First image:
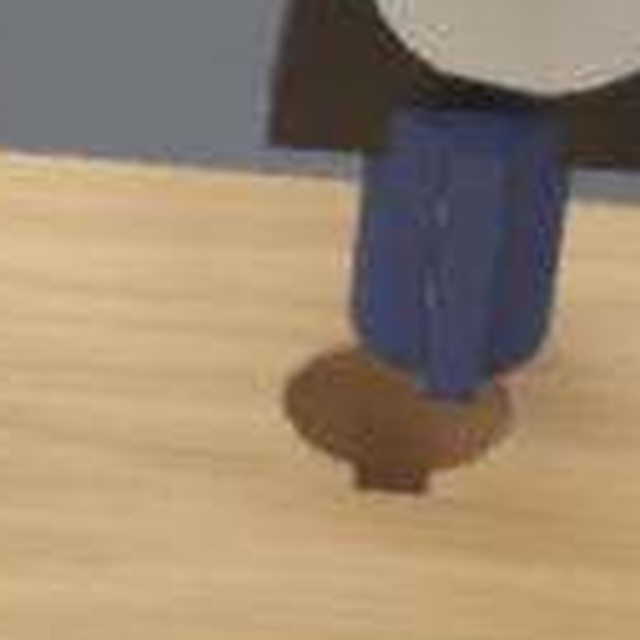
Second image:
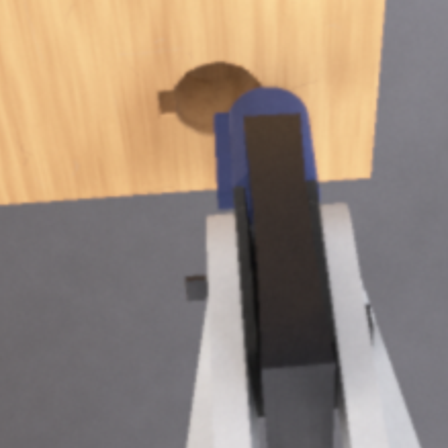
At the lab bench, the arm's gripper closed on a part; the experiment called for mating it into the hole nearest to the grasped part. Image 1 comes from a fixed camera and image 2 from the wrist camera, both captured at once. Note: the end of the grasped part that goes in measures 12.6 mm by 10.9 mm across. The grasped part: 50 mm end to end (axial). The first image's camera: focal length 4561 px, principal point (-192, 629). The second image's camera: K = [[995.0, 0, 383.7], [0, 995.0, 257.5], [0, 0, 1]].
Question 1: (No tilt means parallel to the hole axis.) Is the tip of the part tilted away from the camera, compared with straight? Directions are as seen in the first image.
Yes
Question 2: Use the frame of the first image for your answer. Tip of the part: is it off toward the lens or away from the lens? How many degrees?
Away from the lens, 3°
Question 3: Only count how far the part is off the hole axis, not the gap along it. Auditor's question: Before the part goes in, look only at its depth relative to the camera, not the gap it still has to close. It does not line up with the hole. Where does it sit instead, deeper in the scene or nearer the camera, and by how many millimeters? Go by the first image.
Deeper in the scene, 6.5 mm
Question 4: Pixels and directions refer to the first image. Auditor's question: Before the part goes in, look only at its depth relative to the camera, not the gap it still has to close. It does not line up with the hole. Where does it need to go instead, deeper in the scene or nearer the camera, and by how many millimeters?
Nearer the camera, 6.5 mm
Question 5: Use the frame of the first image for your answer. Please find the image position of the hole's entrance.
(396, 405)
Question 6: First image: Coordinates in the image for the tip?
(447, 323)
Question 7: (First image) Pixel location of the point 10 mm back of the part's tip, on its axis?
(466, 170)
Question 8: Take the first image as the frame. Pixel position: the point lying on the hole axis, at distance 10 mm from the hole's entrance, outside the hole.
(414, 246)
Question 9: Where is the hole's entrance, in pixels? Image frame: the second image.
(218, 100)
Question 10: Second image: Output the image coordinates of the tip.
(268, 118)
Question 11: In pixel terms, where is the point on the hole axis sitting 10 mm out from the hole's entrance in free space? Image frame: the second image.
(224, 149)
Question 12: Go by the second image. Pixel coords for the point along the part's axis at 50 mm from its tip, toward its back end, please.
(299, 428)
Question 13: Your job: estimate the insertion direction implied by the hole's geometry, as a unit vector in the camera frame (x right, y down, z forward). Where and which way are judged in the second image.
[-0.19, -0.71, 0.67]
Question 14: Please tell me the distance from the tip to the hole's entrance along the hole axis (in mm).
1.2 mm
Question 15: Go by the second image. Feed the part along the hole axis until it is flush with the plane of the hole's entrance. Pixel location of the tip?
(267, 112)
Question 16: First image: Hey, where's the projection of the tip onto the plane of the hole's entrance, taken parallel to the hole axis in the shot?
(445, 340)
